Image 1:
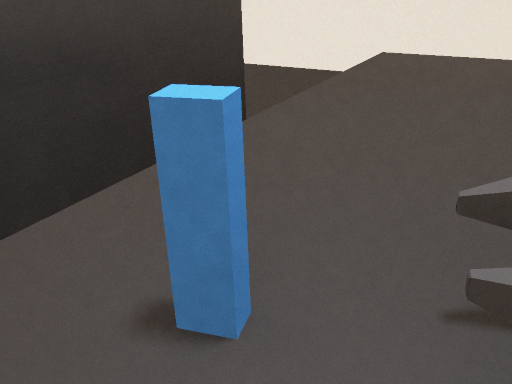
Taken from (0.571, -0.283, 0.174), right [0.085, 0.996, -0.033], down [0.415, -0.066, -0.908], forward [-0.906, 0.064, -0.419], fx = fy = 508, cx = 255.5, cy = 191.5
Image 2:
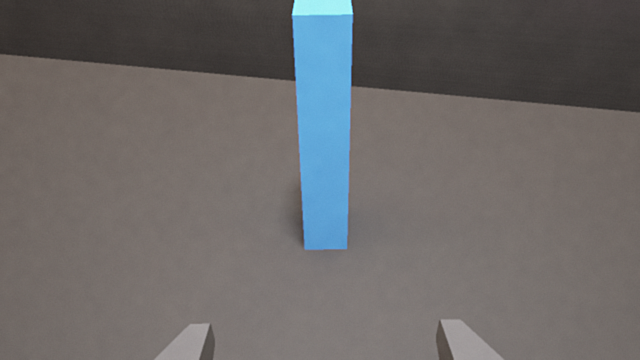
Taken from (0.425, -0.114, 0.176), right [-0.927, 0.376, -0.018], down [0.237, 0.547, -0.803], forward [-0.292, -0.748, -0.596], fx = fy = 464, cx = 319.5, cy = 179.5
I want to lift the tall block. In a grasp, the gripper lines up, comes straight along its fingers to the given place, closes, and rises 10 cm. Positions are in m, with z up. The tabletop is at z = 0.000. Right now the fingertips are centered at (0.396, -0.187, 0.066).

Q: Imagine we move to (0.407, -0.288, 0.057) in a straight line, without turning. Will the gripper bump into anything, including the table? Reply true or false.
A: false
